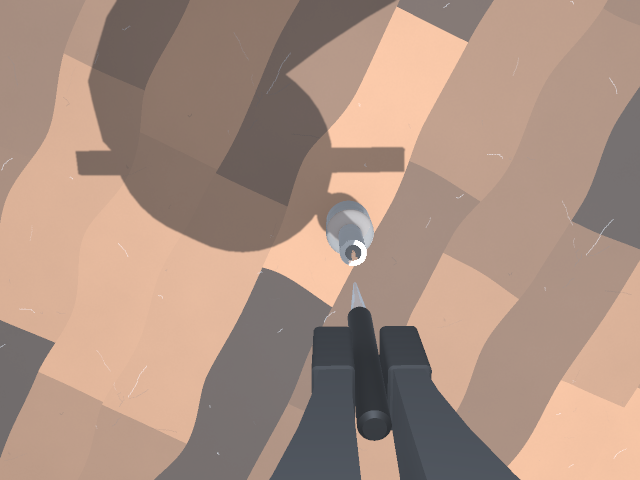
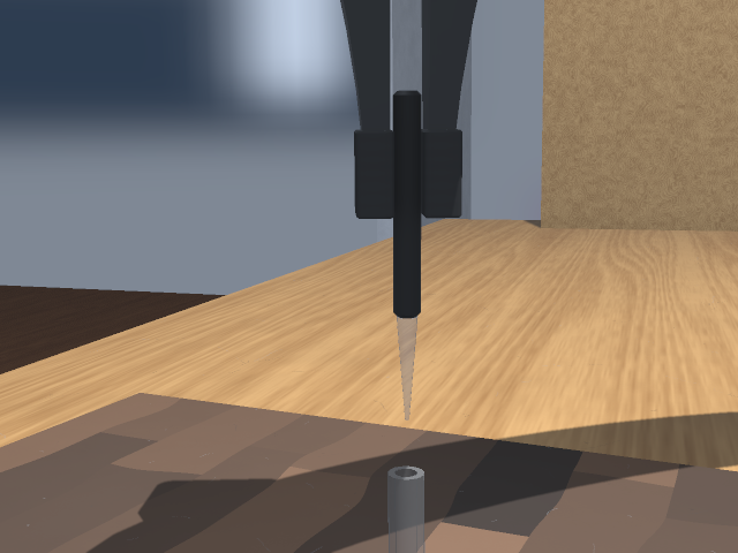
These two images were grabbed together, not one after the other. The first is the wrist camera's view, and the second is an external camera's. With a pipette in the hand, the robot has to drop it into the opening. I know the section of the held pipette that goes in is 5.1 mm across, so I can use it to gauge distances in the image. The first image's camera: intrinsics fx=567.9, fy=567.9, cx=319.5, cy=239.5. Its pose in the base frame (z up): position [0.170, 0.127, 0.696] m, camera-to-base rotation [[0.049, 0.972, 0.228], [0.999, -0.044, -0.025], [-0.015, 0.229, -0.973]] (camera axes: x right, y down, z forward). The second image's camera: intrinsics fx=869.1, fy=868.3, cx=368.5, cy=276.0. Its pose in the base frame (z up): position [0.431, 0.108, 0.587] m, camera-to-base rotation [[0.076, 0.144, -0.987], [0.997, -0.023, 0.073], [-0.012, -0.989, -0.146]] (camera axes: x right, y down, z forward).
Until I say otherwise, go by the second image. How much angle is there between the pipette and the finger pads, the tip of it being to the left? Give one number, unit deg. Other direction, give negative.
0

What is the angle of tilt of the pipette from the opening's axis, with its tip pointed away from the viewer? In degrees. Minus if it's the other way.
2

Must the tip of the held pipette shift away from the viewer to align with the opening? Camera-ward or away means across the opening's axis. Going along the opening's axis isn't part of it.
yes

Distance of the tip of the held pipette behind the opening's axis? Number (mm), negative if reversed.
-6

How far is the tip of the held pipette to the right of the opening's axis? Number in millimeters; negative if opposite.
0
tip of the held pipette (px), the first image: (354, 283)
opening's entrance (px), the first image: (353, 252)
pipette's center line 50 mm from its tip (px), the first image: (364, 356)
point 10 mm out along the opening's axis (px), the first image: (354, 260)
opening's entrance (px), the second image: (406, 472)
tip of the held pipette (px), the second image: (407, 419)
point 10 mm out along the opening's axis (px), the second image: (405, 435)
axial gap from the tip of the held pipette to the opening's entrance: 16 mm
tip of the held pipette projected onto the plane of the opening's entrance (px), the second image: (407, 481)
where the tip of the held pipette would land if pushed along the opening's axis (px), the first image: (352, 270)

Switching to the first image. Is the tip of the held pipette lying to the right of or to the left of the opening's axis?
left
